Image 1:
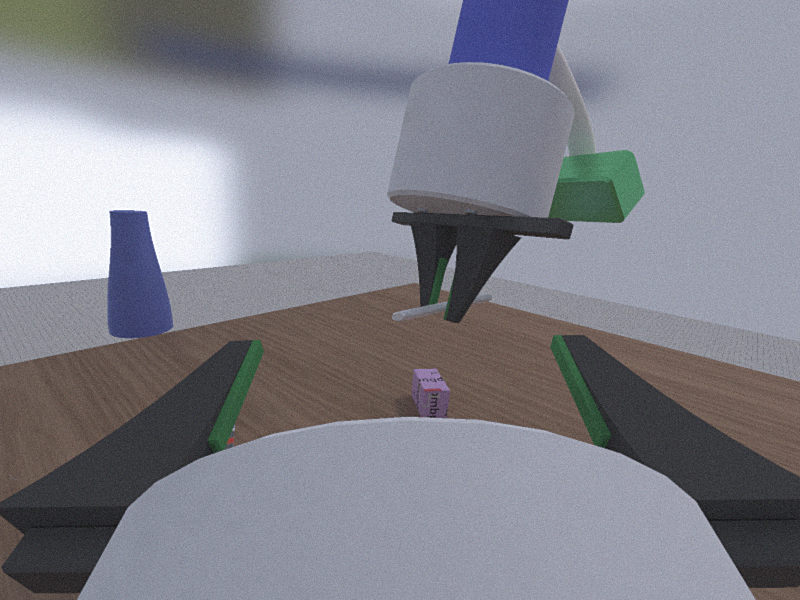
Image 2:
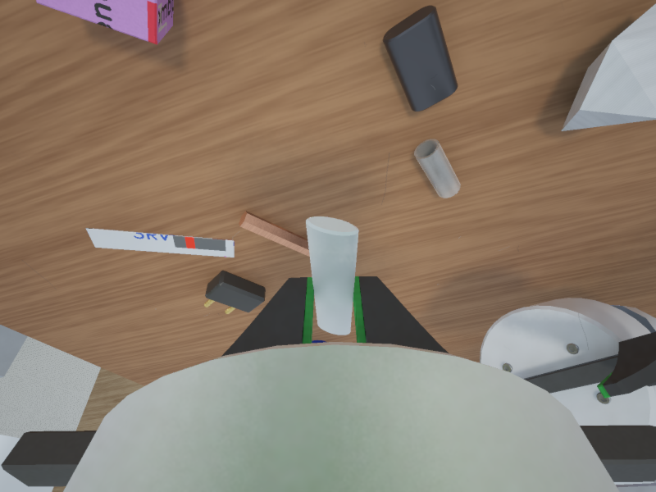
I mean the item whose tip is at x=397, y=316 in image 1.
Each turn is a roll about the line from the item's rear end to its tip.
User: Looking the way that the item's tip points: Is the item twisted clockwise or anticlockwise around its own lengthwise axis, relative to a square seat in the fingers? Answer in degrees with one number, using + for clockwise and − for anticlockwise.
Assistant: 17
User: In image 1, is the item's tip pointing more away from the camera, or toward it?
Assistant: toward
